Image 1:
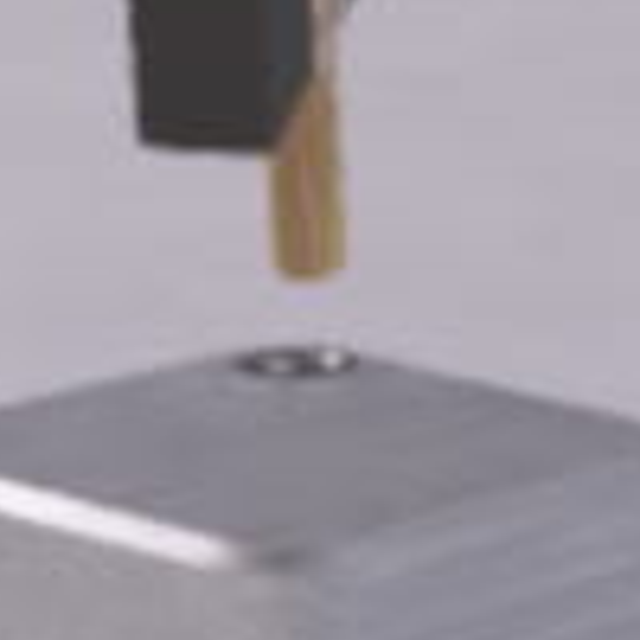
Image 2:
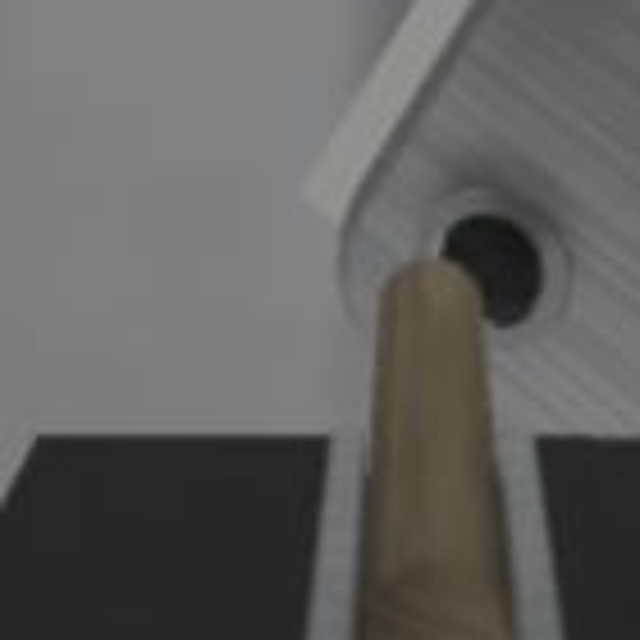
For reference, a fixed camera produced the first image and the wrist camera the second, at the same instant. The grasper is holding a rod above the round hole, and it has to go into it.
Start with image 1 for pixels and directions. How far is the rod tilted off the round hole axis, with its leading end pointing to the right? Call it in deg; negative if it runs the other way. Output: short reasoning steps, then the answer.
Leading end at (309, 263)
10 mm back along its center line: (303, 167)
If it were straight, that would be at (312, 152)
The difference has a component of 8.5 px to the left
At about 11.89 px/mm, that's 8.5 / 11.89 = 0.7 mm
Its rear end leans asin(0.7 / 10) = 4° that way, so its leading end points to the right
So: 4
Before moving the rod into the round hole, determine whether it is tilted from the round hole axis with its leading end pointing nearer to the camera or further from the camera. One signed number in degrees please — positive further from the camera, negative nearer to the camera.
20
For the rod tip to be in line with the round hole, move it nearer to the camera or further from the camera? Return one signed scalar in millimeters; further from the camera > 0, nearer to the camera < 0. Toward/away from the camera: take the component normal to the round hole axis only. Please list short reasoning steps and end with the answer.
Image 1: leading end at (309, 263), round hole at (296, 363)
Image 2: leading end at (430, 308), round hole at (488, 269)
Let g be the gap along the axis, d the offset away from image 1's camera, and s the offset to the right in image 1
s ≈ 0.9 mm
In image 1 it looks 8.7 mm out along the axis: 0.97 g + 0.25 d = 8.7
In image 2 it looks 4.1 mm out along the axis: 0.46 g + 0.72 d - 0.52 s = 4.1
Solving: g = 8.8 mm, d = 0.7 mm
So: -0.7
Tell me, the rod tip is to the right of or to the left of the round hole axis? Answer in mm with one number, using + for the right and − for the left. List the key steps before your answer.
Leading end at (309, 263), round hole at (296, 363)
Gap along the axis ≈ 8.8 mm
Pushed straight in, it lands at (307, 361)
Its miss has a component of 10.5 px to the right
Scale that way ≈ 11.84 px/mm
Offset = 10.5 / 11.84 = 0.9 mm
So: 0.9
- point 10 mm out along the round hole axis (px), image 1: (299, 252)
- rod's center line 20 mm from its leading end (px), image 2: (432, 468)
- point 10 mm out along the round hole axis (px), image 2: (437, 329)
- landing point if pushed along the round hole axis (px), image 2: (475, 257)
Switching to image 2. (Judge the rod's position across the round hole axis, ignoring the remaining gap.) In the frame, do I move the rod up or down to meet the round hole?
down
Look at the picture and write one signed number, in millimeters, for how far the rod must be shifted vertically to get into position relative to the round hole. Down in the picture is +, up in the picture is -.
+0.7 mm
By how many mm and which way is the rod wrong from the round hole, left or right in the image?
0.9 mm left
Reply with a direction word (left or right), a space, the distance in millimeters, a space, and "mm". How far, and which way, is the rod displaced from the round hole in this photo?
left 0.9 mm
